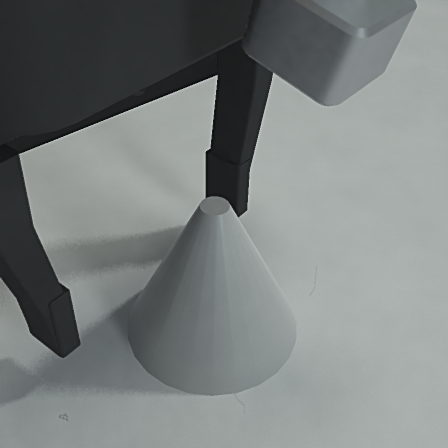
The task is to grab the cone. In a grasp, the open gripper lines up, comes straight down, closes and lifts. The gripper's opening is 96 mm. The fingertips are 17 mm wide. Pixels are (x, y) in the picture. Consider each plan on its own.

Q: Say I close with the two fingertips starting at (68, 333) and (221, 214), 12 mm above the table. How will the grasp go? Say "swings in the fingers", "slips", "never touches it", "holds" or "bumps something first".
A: slips

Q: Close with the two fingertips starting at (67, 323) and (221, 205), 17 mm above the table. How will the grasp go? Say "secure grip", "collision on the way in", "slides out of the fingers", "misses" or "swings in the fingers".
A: slides out of the fingers
